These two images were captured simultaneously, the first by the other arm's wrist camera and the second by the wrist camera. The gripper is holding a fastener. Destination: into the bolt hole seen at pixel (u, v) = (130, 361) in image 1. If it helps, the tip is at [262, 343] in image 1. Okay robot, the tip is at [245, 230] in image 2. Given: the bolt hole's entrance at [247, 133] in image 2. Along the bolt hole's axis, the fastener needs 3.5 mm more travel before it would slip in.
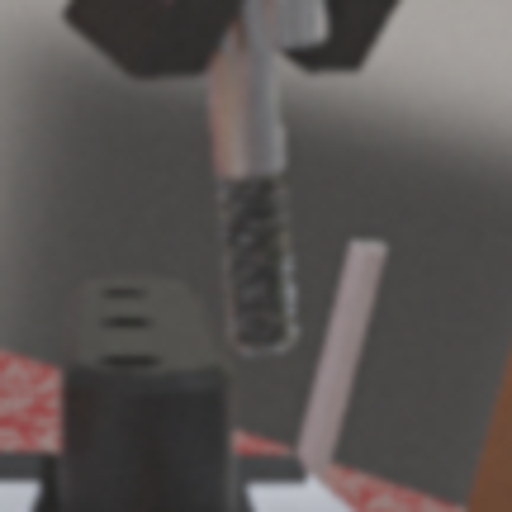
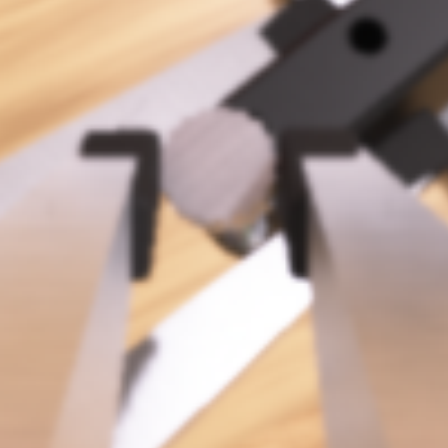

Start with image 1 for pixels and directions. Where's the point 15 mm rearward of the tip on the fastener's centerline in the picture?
[250, 174]

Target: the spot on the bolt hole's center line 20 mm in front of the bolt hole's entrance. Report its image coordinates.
[130, 148]

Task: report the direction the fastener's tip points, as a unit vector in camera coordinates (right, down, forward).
[0.11, 0.93, 0.34]

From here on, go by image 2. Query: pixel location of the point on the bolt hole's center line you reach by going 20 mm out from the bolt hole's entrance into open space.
[254, 84]

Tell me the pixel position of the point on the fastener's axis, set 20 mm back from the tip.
[227, 190]

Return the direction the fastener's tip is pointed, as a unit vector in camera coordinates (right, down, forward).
[0.18, 0.31, 0.93]

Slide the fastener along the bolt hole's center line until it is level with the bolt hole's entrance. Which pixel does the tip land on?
[244, 236]

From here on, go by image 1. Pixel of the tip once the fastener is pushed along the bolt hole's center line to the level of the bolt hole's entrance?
[262, 382]

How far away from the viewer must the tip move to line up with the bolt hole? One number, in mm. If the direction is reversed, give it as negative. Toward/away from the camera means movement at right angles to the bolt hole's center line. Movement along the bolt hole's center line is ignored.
9.7

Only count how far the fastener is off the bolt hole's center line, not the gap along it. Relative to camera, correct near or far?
Far

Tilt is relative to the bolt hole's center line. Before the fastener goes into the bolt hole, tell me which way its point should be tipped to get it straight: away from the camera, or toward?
Toward

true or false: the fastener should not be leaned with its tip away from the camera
true

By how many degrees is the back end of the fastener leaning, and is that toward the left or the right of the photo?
5.2°, toward the left.

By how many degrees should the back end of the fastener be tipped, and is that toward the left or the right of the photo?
5.2°, toward the right.
